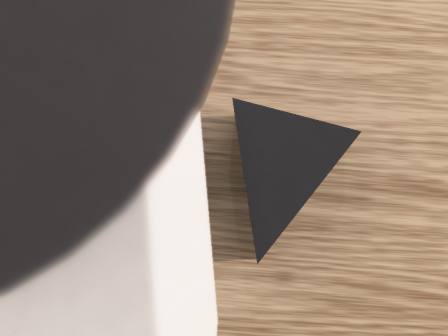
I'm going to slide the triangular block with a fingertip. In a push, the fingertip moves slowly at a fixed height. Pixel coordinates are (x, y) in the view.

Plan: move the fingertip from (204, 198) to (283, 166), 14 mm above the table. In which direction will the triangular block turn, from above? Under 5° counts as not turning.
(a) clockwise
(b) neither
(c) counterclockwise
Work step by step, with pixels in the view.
In the view, it goes mostly right.
The center of mass is at (281, 168).
The push's line passes through the center of mass.
Pushing right, through the center of mass, slides it with almost no turn.
Answer: b
